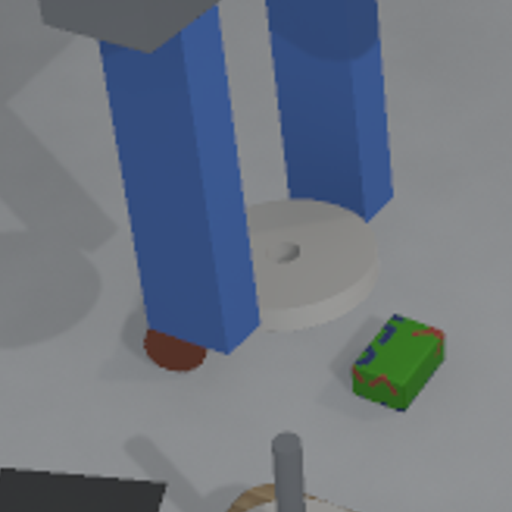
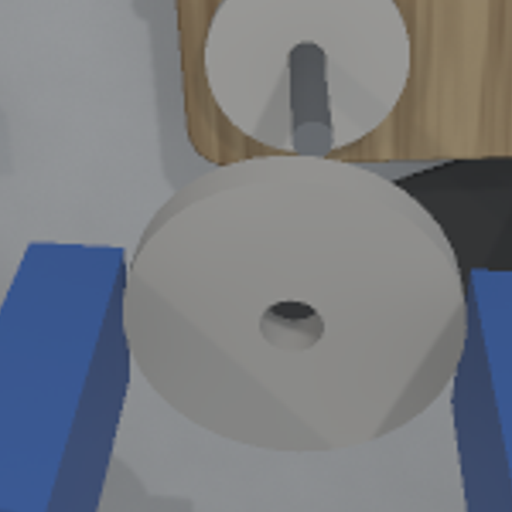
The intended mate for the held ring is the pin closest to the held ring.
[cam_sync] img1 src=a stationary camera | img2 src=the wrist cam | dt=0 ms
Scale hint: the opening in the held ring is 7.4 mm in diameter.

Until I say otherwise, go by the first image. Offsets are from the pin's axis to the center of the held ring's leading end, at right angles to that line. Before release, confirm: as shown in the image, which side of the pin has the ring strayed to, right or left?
Right

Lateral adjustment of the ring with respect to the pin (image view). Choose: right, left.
Left

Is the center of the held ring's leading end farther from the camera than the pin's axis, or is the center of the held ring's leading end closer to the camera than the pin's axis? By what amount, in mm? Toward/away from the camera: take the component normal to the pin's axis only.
farther, 3.1 mm

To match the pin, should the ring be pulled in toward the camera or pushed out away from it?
Pulled in

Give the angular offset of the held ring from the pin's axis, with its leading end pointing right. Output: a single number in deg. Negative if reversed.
3.0

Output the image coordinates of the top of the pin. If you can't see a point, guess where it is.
(286, 442)

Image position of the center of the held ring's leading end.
(285, 275)

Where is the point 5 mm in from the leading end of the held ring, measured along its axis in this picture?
(283, 256)

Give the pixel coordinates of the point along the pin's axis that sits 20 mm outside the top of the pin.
(282, 377)

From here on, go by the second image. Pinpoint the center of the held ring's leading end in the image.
(293, 295)

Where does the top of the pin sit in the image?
(312, 140)

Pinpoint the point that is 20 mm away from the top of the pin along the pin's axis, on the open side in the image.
(316, 196)

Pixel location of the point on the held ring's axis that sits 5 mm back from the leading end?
(291, 321)

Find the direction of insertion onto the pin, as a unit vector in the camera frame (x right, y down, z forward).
[0.06, -0.38, 0.92]

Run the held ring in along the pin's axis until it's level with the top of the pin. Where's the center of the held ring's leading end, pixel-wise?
(289, 141)

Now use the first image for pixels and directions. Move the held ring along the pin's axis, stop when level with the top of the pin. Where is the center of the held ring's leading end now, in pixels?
(294, 432)

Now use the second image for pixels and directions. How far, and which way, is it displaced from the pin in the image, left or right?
3.7 mm left
